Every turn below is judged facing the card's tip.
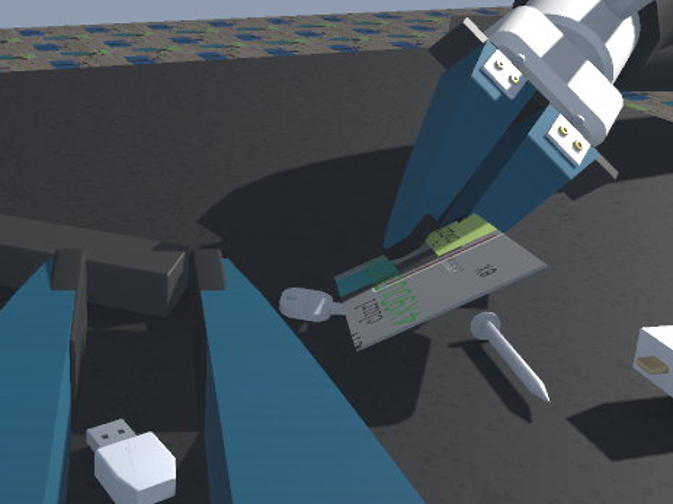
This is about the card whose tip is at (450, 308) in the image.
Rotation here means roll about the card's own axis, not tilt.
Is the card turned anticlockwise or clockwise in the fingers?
Clockwise
